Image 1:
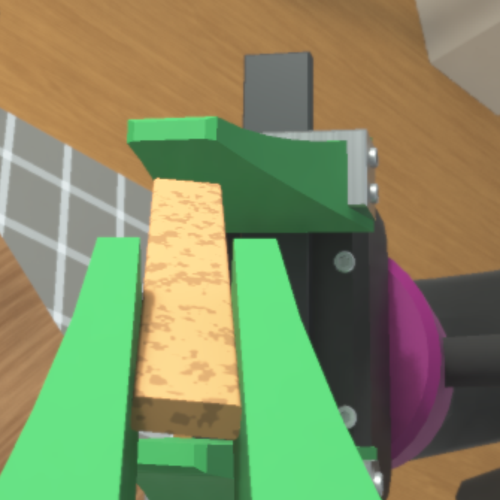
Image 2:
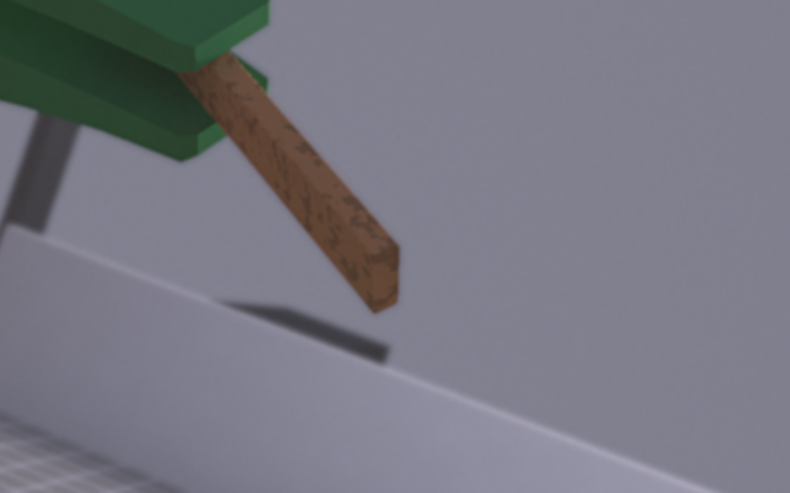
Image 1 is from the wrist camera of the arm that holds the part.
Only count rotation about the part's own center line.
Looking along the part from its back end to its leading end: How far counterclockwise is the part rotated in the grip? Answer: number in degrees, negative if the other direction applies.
-4.9
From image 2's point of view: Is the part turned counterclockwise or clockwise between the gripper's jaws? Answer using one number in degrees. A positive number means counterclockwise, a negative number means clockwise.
4.9
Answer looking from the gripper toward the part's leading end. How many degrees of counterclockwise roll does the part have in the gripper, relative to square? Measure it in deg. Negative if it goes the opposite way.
-4.9
